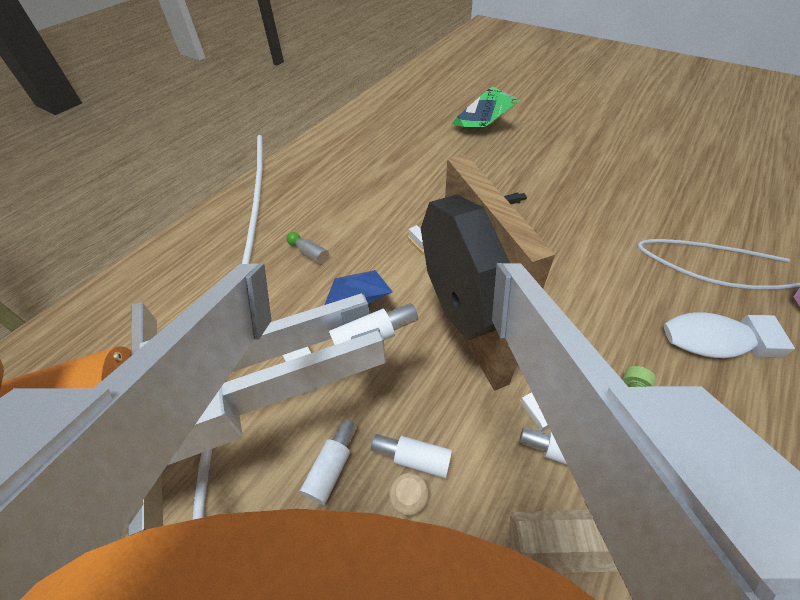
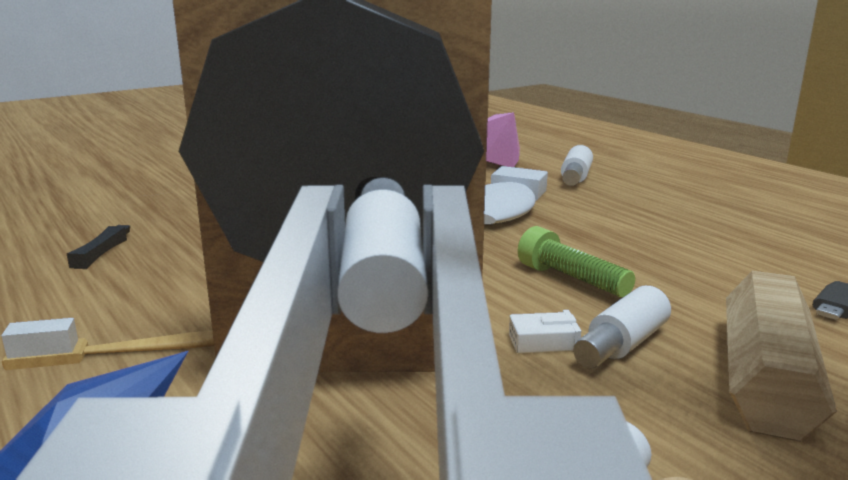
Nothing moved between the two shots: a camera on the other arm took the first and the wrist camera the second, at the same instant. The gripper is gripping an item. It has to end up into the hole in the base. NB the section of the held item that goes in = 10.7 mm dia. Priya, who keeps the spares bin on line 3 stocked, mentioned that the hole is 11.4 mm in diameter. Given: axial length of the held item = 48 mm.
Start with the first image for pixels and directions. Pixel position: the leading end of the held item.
x=414, y=311

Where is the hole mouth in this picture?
x=455, y=300

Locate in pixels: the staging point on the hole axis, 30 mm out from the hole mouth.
x=409, y=316

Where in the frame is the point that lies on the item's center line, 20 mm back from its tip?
x=381, y=325

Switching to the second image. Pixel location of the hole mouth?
x=374, y=195

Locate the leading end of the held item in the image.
x=382, y=197

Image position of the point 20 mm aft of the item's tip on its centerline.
x=382, y=231

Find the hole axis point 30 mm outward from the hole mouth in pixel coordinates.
x=367, y=233

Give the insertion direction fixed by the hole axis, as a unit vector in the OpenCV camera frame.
[-0.01, -0.37, 0.93]

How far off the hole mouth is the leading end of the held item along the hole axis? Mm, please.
28.4 mm

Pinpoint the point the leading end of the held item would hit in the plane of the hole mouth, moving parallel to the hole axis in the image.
x=387, y=166

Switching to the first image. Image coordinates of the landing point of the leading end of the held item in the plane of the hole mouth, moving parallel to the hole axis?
x=459, y=296

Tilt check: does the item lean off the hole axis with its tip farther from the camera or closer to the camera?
Closer

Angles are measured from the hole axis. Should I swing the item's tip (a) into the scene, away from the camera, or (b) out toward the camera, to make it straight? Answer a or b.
a

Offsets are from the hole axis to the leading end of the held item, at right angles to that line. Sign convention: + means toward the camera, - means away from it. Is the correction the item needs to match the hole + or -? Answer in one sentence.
The correction is -.

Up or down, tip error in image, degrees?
Up 4°

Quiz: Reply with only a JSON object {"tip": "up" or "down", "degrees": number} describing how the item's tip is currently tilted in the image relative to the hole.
{"tip": "up", "degrees": 4}
